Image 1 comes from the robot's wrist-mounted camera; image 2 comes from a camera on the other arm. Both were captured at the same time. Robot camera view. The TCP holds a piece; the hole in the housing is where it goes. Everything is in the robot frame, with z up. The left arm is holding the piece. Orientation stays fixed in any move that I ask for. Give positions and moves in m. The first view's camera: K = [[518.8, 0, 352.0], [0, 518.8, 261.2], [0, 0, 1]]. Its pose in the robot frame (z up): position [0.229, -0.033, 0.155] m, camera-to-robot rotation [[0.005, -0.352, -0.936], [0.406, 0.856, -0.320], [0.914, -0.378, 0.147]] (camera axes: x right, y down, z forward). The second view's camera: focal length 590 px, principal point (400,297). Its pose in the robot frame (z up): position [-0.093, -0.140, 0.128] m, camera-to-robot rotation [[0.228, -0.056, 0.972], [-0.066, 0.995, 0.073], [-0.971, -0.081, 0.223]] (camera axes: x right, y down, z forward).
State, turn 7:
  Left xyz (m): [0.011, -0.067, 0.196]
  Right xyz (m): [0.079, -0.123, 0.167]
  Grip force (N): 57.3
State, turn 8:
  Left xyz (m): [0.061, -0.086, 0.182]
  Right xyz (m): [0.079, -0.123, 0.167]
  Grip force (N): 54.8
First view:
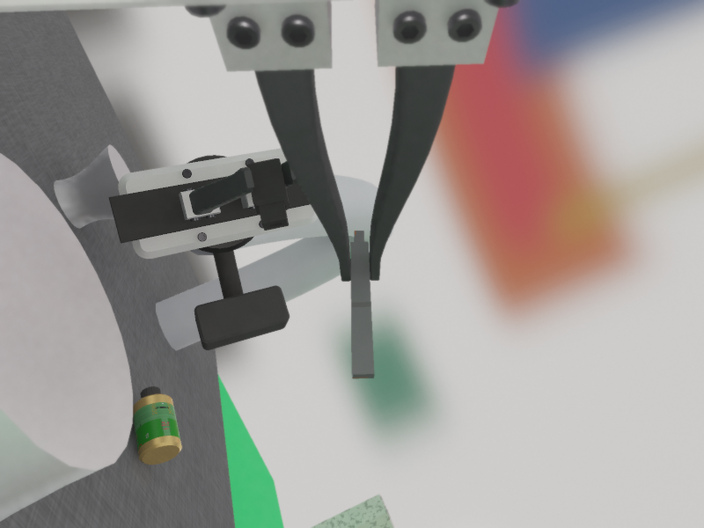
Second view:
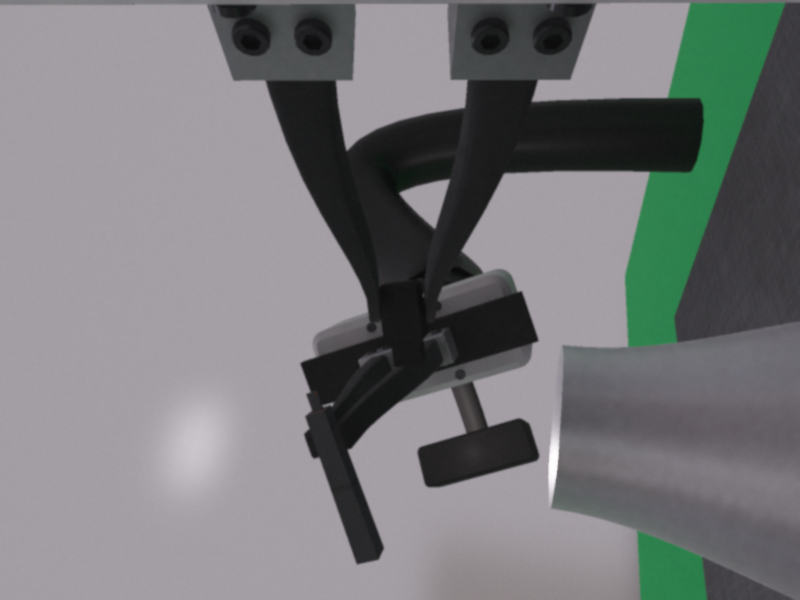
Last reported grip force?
54.8 N

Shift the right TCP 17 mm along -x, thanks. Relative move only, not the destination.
[-0.017, 0.000, 0.000]
